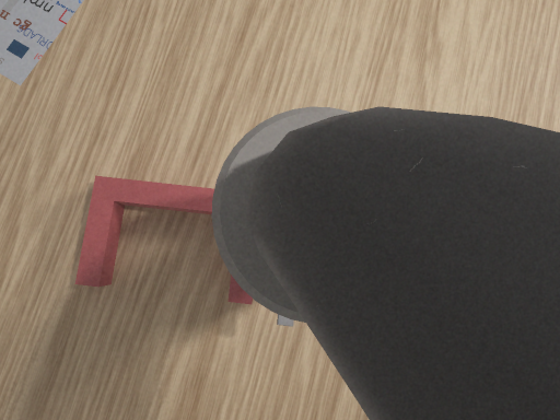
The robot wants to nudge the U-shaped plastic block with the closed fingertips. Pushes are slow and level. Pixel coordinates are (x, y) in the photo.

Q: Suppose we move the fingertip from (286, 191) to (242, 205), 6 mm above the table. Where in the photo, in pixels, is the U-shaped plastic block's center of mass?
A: (177, 223)

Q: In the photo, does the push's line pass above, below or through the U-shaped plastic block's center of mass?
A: Through it

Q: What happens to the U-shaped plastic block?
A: It slides along with almost no turn.
